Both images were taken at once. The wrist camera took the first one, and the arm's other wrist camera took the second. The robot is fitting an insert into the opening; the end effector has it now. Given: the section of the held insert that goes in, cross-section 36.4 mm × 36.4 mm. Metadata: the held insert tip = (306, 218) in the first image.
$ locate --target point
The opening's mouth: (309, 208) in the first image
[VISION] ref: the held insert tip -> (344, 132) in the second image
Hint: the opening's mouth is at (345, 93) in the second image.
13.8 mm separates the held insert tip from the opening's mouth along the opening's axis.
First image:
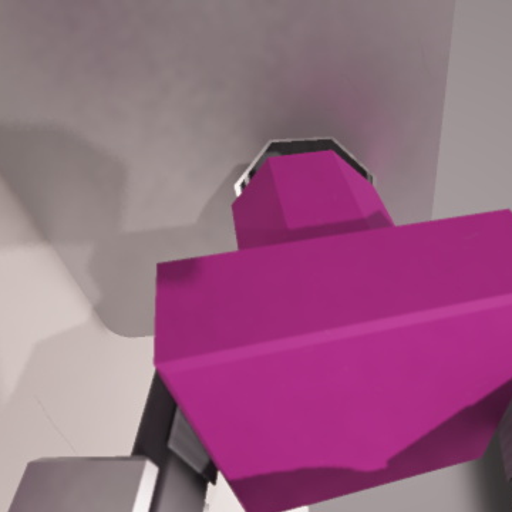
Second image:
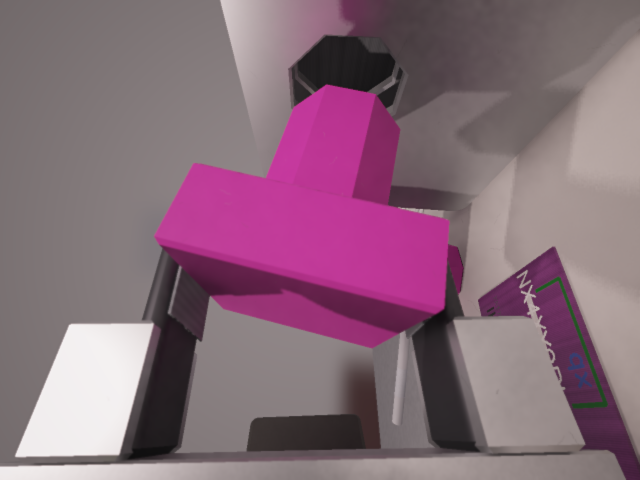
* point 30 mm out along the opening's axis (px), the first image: (311, 269)
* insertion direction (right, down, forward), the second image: [0.08, -0.92, 0.37]
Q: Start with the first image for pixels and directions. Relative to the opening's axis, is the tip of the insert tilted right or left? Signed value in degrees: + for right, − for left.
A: -10
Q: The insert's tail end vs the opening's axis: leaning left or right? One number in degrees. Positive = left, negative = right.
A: -10
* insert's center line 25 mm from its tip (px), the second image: (328, 188)
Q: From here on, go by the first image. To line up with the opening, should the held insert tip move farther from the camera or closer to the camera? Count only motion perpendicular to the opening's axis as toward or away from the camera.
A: farther
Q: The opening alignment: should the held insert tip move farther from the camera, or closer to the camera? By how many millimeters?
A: 4.7 mm farther
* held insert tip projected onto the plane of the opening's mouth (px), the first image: (306, 193)
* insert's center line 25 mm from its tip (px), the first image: (326, 279)
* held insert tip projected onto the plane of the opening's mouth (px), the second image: (345, 104)
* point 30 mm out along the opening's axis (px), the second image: (342, 161)
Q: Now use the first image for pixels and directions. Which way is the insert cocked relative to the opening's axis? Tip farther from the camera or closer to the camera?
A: closer
